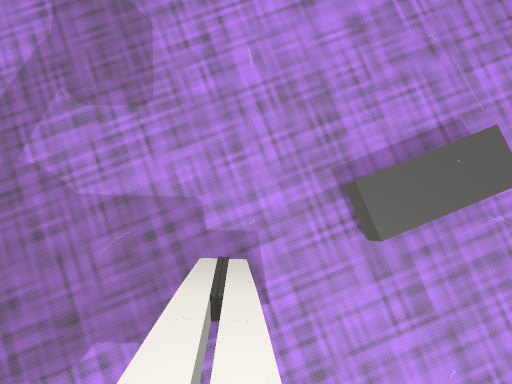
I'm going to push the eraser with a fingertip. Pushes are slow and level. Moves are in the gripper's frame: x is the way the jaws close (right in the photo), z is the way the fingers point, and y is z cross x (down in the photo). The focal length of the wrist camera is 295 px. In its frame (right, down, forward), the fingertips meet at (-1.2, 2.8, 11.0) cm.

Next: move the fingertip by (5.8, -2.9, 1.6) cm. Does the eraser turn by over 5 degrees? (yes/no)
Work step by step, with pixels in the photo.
The push goes from (223, 268) to (375, 183).
In the photo, it goes mostly right.
The center of mass is at (430, 183).
The push's line passes above the center of mass.
Pushing right, above the center of mass, turns it clockwise.
Answer: yes

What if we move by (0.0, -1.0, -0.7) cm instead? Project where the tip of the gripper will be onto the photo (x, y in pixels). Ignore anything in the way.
(221, 256)

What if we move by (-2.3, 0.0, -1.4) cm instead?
(149, 292)
